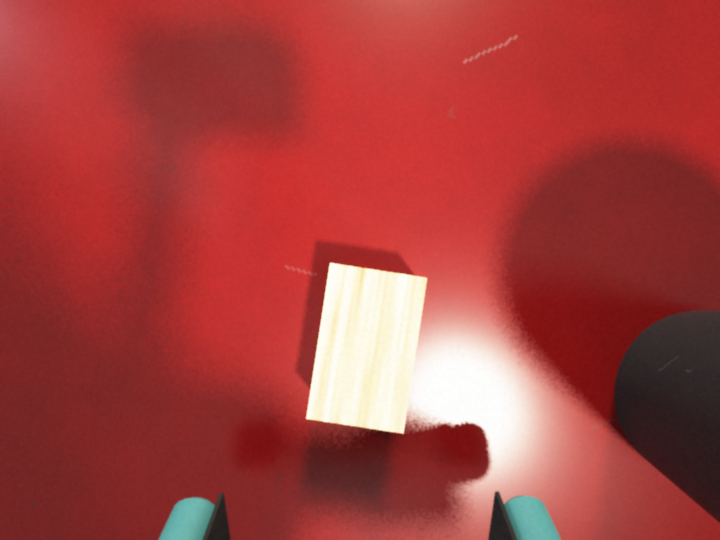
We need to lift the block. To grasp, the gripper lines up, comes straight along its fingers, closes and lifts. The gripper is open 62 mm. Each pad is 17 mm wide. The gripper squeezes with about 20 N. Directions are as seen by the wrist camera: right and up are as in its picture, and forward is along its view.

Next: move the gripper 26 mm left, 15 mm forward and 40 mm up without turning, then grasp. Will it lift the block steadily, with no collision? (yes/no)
no

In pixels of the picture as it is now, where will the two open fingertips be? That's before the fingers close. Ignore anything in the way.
(148, 336) and (376, 335)
